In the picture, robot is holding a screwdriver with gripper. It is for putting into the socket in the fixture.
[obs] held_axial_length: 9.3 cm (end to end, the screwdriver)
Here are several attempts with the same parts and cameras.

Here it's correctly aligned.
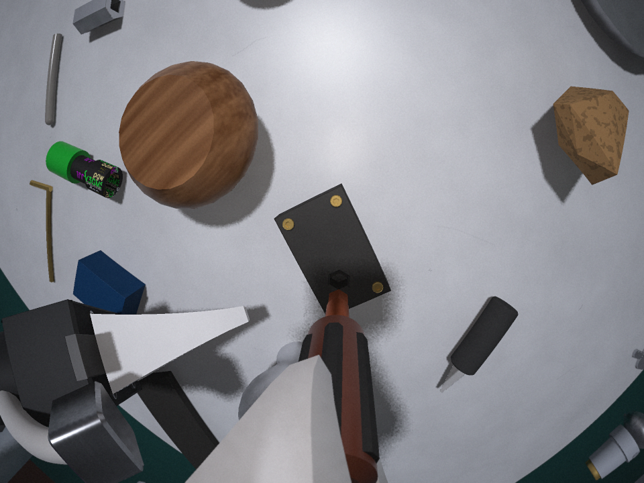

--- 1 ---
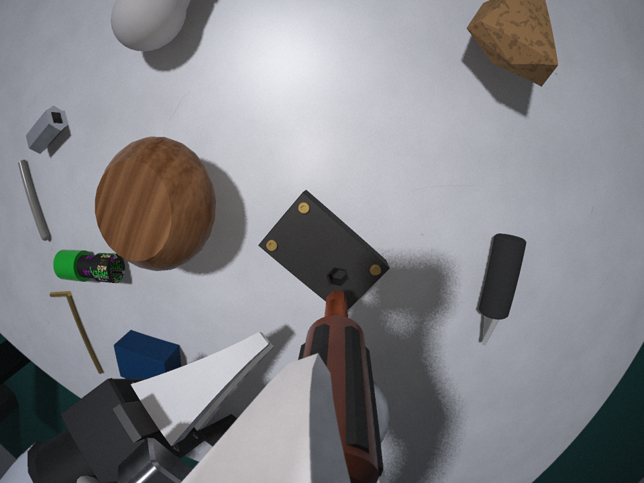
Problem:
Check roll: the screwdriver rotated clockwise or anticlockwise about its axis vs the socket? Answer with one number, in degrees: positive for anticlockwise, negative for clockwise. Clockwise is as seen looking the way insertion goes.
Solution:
0.0
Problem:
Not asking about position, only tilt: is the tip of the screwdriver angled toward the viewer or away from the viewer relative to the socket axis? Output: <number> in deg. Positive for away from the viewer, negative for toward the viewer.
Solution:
0.1
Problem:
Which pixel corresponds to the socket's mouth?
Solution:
[337, 278]

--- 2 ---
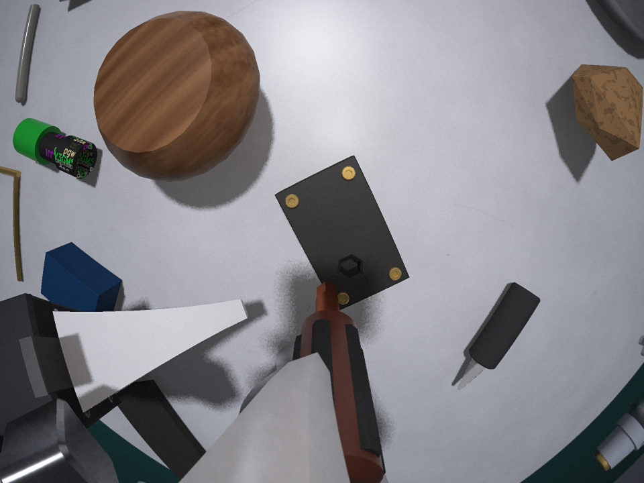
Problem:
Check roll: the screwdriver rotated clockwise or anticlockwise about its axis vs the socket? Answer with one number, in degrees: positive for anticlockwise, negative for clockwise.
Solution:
11.1
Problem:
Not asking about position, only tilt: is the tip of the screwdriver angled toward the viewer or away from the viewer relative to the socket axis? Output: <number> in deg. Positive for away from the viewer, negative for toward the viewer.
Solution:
-3.0
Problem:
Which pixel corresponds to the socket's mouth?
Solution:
[350, 267]

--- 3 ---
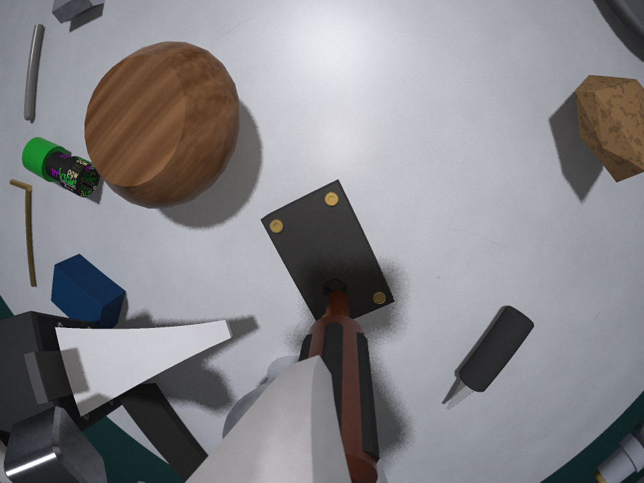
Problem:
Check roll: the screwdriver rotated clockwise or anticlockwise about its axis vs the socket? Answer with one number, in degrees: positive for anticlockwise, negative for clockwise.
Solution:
0.0
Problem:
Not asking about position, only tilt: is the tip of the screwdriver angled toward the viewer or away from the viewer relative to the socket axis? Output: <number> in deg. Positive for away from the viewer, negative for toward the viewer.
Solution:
0.0
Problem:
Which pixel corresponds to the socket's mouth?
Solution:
[334, 291]

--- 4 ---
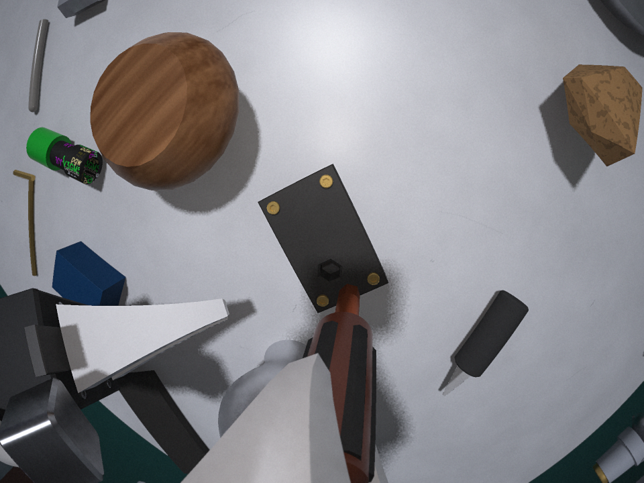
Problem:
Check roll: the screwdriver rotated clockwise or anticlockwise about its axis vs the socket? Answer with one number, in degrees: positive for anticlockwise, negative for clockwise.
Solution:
19.7
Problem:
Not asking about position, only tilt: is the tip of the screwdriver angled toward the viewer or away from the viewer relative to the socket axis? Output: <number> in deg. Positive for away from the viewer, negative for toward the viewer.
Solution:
-2.5
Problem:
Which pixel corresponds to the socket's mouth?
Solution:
[329, 272]

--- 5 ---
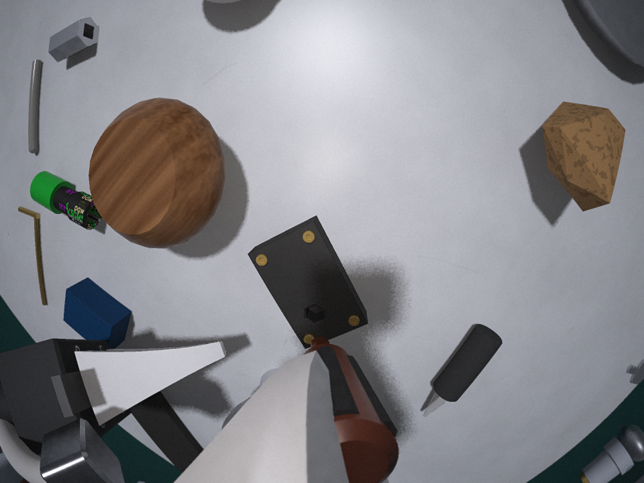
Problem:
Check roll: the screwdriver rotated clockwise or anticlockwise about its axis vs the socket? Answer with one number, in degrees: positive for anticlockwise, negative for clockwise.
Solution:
-0.9
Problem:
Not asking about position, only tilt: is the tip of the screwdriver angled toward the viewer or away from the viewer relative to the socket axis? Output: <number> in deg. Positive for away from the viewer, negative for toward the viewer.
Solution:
19.2
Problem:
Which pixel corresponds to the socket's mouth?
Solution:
[314, 314]

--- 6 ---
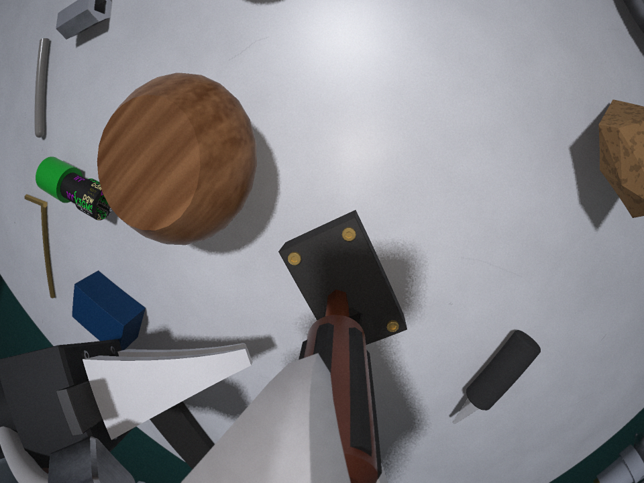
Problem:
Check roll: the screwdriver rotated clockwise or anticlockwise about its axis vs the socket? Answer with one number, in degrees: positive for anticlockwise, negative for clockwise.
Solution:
16.2
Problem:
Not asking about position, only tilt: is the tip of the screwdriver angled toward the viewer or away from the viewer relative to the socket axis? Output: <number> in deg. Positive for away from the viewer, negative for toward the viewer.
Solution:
2.5
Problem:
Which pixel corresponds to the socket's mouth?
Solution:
[350, 319]

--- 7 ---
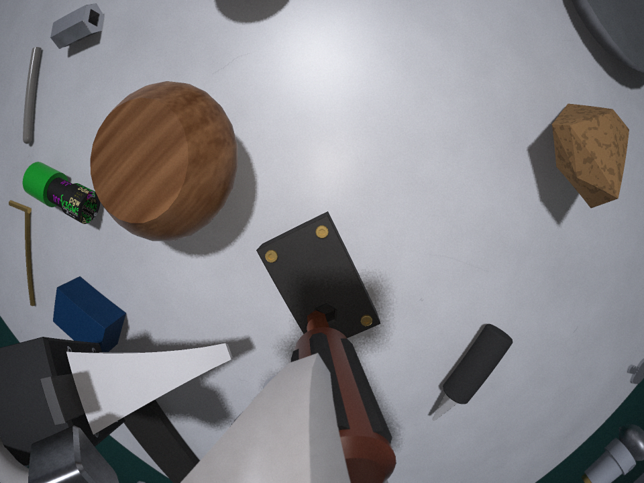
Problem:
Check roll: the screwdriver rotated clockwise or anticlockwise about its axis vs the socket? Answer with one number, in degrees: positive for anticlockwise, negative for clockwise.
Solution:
9.0
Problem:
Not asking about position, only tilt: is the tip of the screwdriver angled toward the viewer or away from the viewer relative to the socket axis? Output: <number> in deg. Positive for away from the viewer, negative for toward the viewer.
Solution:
6.6
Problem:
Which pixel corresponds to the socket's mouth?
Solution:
[325, 314]
